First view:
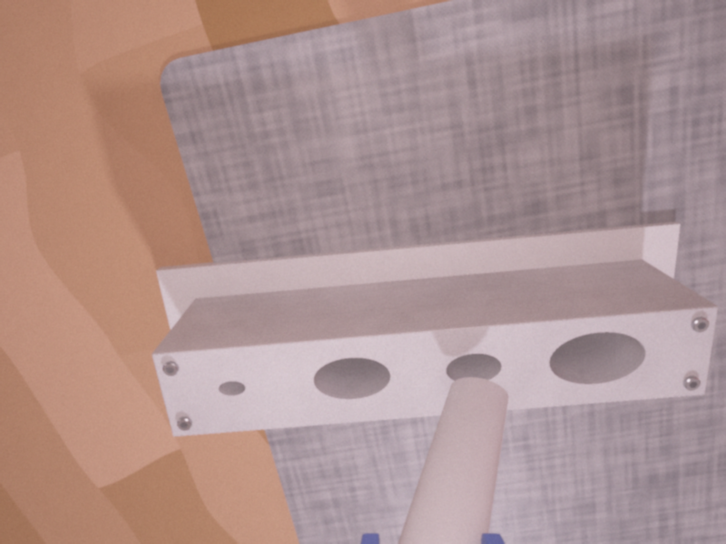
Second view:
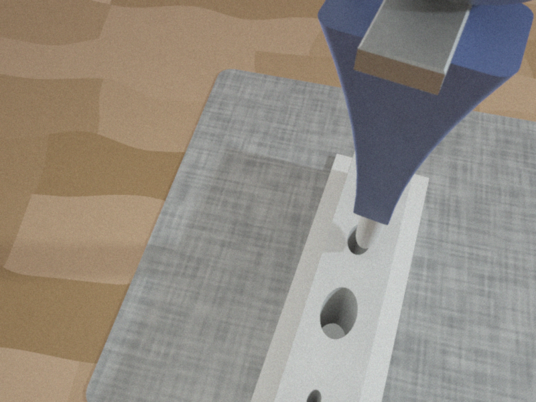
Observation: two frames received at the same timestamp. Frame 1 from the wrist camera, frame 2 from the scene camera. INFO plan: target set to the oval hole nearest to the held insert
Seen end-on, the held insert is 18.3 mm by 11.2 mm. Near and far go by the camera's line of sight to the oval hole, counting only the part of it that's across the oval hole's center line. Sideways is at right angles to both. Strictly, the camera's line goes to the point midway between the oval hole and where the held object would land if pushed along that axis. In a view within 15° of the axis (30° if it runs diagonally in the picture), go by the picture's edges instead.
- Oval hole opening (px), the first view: [473, 368]
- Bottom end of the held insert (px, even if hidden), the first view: [479, 391]
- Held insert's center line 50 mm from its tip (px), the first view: [450, 510]
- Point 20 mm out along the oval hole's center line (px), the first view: [487, 403]
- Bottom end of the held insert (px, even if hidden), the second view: [368, 230]
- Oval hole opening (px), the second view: [359, 239]
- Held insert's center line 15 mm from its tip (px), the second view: [371, 222]
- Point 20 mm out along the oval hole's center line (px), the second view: [366, 214]
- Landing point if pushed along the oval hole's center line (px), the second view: [366, 240]
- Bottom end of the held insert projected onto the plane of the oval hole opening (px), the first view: [473, 376]
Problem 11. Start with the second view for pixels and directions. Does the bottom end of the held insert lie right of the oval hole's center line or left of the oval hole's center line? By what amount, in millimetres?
Right, 3.1 mm
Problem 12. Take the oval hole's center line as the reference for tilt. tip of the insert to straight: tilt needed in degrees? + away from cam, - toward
-19°
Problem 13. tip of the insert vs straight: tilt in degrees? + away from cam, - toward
+19°
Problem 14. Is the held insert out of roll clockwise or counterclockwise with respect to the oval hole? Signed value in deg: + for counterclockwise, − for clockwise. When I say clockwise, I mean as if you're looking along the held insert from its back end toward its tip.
-5
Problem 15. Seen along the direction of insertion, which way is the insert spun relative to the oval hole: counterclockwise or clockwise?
It's spun clockwise.
